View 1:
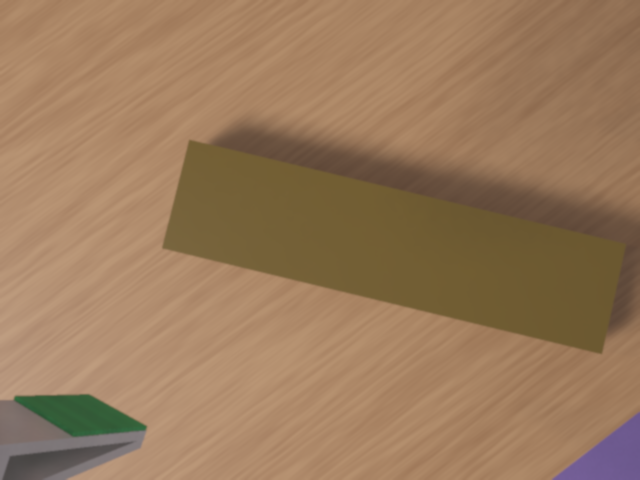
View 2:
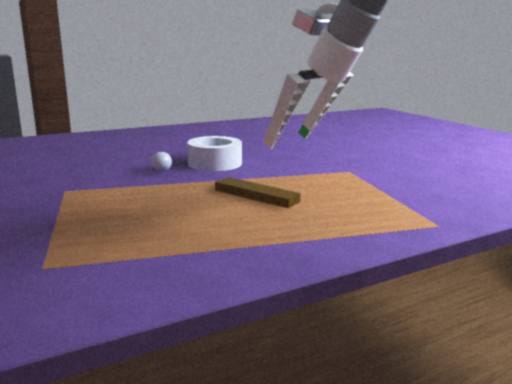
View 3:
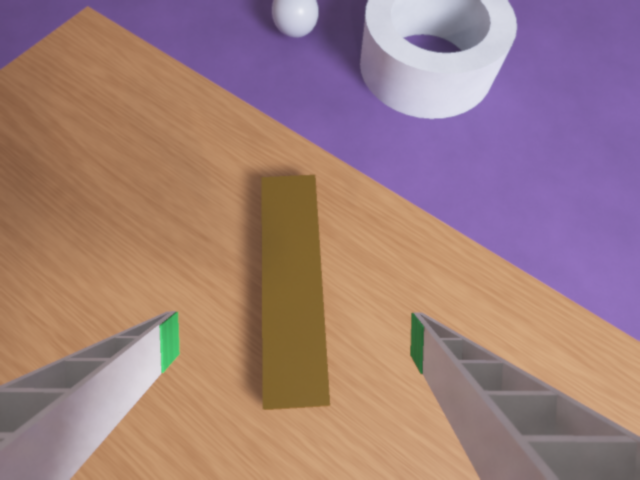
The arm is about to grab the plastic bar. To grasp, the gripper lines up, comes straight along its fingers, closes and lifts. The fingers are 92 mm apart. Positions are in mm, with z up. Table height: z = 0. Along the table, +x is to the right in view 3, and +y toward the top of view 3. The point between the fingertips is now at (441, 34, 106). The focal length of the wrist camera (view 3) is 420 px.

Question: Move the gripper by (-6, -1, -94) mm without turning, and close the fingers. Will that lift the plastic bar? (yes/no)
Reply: yes

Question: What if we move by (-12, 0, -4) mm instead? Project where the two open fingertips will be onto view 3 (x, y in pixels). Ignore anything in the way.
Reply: (151, 334) and (378, 335)

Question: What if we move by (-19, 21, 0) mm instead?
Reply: (141, 282) and (361, 284)

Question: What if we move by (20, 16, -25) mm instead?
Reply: (242, 309) and (440, 310)

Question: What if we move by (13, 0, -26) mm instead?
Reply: (225, 344) and (427, 345)

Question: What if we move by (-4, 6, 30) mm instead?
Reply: (141, 297) and (413, 298)

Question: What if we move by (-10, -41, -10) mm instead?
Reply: (145, 445) and (386, 447)

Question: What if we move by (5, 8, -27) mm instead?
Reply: (210, 326) and (408, 327)
